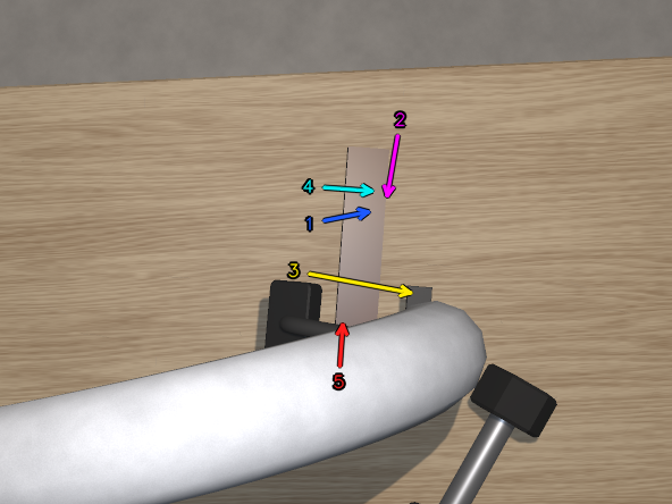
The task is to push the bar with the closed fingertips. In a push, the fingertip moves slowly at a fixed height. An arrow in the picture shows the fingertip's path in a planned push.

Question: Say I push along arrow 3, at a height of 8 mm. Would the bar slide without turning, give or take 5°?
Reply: No.
